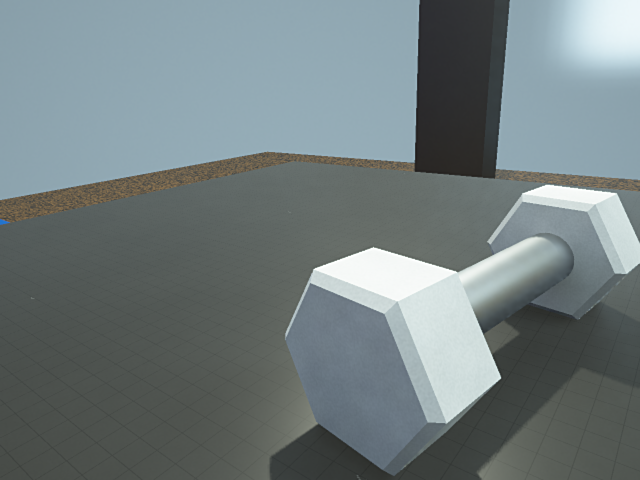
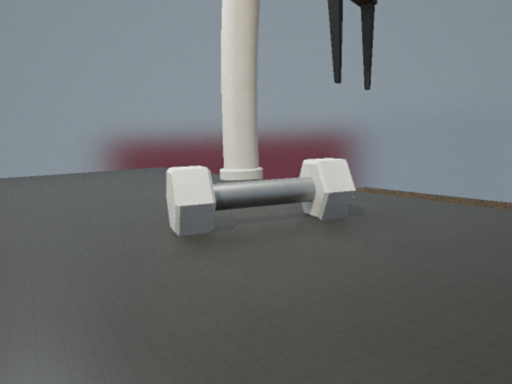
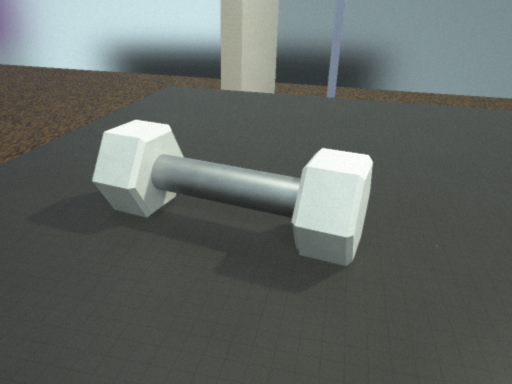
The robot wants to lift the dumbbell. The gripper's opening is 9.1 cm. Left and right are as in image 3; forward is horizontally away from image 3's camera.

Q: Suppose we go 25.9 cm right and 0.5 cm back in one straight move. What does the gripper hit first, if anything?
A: Nothing
